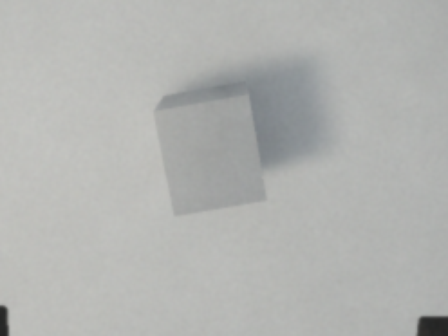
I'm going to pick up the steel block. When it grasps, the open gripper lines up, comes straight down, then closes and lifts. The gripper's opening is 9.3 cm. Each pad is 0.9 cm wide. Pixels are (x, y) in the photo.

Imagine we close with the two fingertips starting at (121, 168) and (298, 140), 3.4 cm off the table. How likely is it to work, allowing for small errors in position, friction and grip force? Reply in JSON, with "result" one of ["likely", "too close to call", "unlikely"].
{"result": "likely"}
